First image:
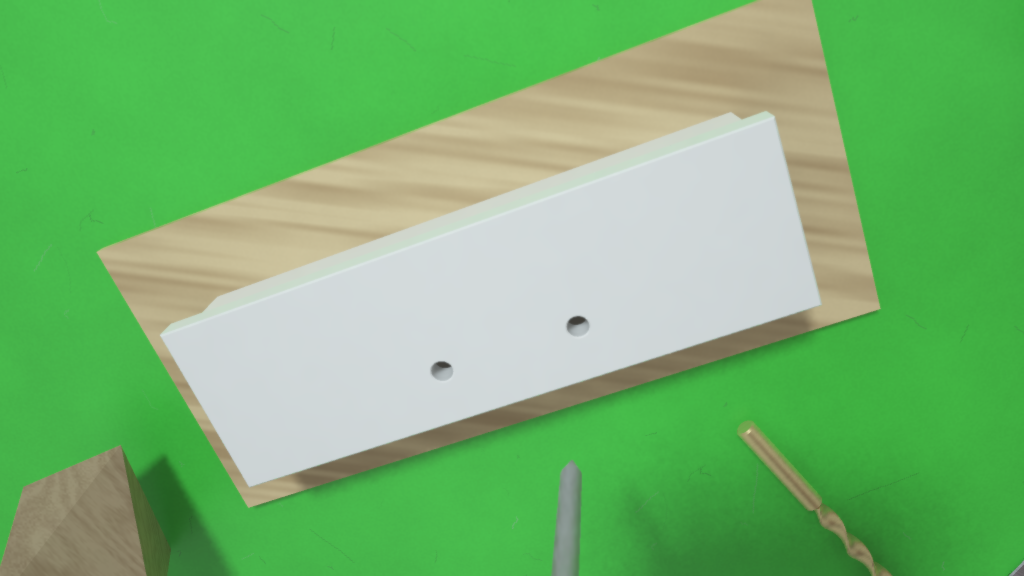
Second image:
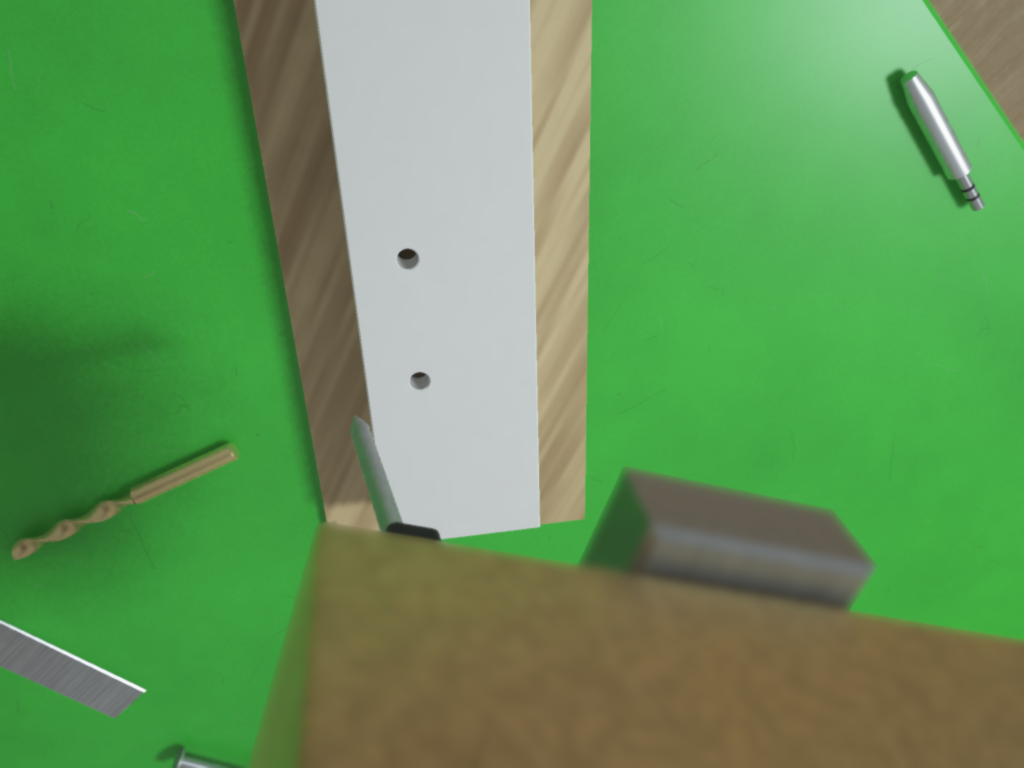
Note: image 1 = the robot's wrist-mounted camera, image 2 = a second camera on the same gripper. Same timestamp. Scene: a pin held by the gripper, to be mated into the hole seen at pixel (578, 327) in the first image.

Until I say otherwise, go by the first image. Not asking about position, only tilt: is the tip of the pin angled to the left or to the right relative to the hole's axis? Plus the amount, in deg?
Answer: 4° right
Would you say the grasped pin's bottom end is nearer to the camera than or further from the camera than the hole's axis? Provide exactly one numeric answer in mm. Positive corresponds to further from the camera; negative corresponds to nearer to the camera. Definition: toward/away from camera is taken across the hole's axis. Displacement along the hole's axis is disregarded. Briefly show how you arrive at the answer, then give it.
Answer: The first image: tip at [572, 461], hole at [578, 327]
The second image: tip at [355, 416], hole at [419, 381]
Let g be the gap along the axis, d the offset away from the first image's camera, and s the offset to the right in the first image
s ≈ -4.4 mm
In the first image it looks 25.5 mm out along the axis: 0.42 g + 0.91 d + 0.03 s = 25.5
In the second image it looks 5.8 mm out along the axis: 0.48 g - 0.21 d + 0.85 s = 5.8
Solving: g = 26.8 mm, d = 15.8 mm
Answer: 15.8
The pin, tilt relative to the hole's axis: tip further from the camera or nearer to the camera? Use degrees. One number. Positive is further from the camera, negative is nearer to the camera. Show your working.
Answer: If it were straight, the pin would be seen about 34° from end-on
It's seen about 25° from end-on
Its back end leans 34 - 25 = 9° nearer to the camera, so its tip points further from the camera
Answer: 9
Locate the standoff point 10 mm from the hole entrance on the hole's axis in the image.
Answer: [581, 347]
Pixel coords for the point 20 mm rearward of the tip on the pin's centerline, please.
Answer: [568, 513]
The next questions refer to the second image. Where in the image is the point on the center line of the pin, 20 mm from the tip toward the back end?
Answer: [371, 464]
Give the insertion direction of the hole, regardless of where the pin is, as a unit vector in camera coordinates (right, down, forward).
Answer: [-0.15, -0.48, 0.87]
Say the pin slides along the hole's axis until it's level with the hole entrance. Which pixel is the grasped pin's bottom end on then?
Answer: [356, 359]
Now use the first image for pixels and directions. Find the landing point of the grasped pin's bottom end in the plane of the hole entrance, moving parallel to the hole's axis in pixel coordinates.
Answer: [565, 393]
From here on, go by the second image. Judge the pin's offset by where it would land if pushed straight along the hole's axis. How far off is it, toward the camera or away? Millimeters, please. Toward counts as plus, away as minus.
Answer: +6.9 mm
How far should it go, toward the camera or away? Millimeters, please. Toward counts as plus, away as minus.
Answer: -6.9 mm
